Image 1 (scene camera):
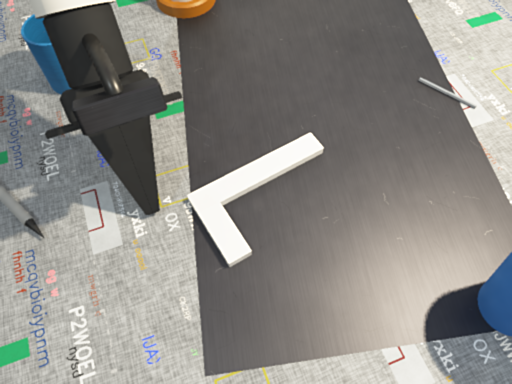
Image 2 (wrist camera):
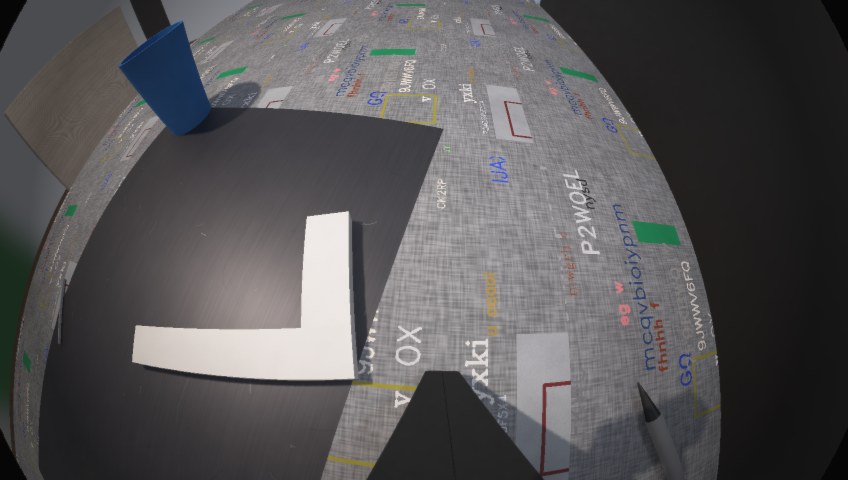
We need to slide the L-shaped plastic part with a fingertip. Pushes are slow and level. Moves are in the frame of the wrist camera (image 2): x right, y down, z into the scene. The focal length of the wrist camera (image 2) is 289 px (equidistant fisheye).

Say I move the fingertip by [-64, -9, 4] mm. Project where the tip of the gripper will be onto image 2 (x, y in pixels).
[313, 350]

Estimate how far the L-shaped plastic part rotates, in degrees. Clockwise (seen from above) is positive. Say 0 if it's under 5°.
0
